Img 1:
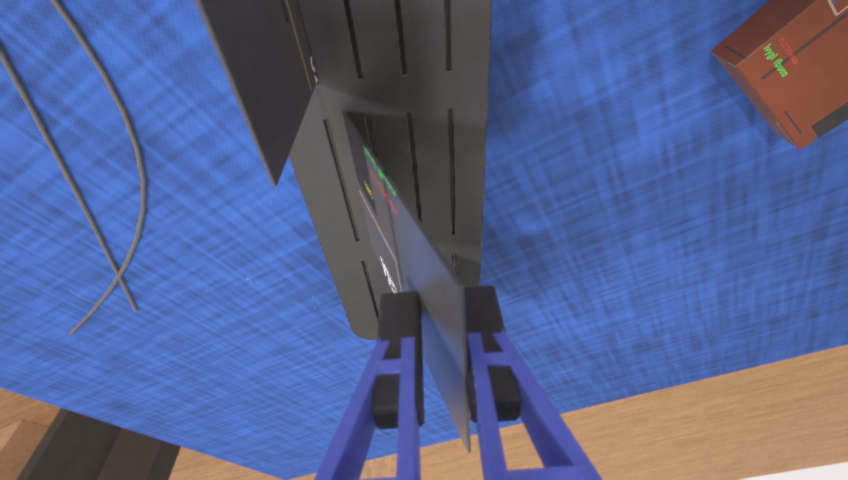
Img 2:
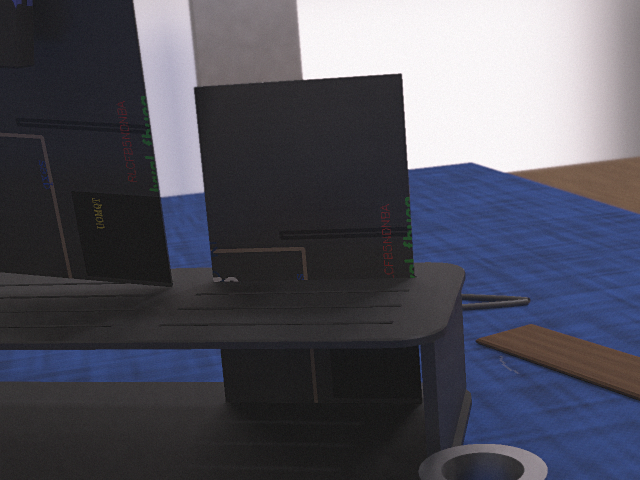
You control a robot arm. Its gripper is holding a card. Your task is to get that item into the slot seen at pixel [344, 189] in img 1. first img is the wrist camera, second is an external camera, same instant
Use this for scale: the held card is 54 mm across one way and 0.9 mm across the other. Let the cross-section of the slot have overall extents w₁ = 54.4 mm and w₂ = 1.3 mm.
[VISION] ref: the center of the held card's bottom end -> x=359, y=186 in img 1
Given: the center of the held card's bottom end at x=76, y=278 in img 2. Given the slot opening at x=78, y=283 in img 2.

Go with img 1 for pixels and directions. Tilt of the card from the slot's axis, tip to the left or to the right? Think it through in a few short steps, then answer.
Tip at x=359, y=186
50 mm back along its center line: x=405, y=272
If it were straight, that would be at x=344, y=299
The difference has a component of 54.2 px to the right
At about 3.84 px/mm, that's 54.2 / 3.84 = 14.1 mm
Its back end leans asin(14.1 / 50) = 16° that way, so its tip points to the left
Answer: left

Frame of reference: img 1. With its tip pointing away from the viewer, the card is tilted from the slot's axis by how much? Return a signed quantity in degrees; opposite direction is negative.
13

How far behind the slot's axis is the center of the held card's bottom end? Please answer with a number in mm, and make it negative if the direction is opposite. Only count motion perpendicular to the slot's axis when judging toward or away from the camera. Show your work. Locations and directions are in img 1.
Img 1: tip at x=359, y=186, slot at x=344, y=189
Img 2: tip at x=76, y=278, slot at x=78, y=283
Let g be the gap along the axis, d the offset away from img 1's camera, and s the offset to the right in img 1
s ≈ 5.2 mm
In img 1 it looks -2.1 mm out along the axis: 0.61 g + 0.79 d - 0.02 s = -2.1
In img 2 it looks 1.5 mm out along the axis: 0.97 g + 0.16 d - 0.16 s = 1.5
Solving: g = 3.2 mm, d = -5.0 mm
Answer: -5.0
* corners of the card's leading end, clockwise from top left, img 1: x=342, y=115, x=345, y=115, x=373, y=242, x=371, y=242
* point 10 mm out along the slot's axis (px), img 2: x=74, y=248
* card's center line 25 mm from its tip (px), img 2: x=60, y=198
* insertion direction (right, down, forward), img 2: [0.08, 0.98, 0.21]
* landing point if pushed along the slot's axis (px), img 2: x=78, y=289
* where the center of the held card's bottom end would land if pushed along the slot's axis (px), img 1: x=360, y=180

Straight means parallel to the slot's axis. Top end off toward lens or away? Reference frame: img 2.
toward

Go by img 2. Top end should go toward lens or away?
away

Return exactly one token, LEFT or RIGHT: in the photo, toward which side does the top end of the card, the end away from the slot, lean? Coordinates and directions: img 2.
LEFT

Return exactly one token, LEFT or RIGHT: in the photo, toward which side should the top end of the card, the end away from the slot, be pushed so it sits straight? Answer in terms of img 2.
RIGHT
